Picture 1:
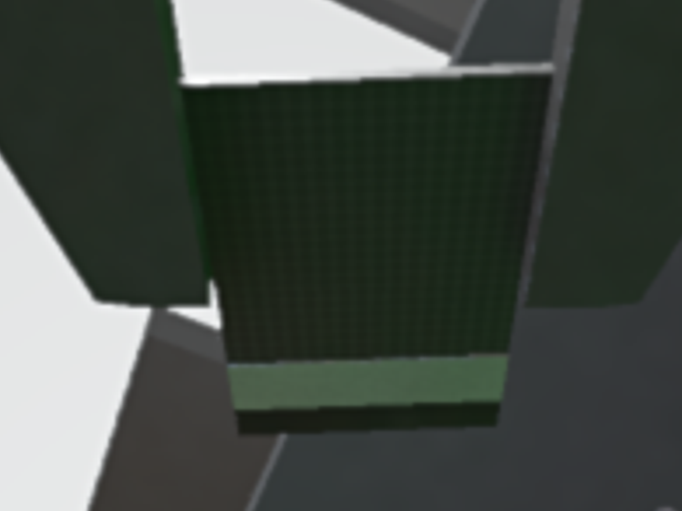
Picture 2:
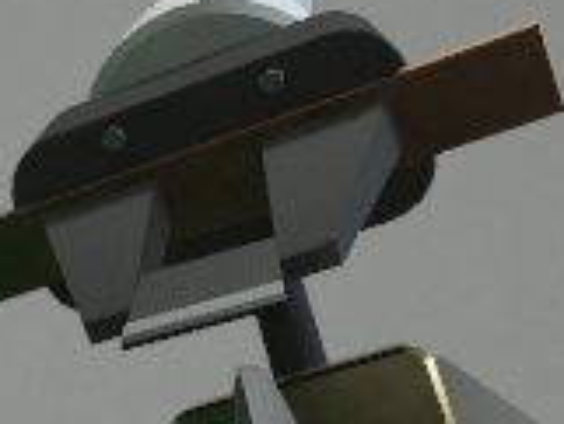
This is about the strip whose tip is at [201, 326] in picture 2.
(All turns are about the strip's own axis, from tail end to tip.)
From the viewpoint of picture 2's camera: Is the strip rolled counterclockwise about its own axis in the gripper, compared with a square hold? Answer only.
No
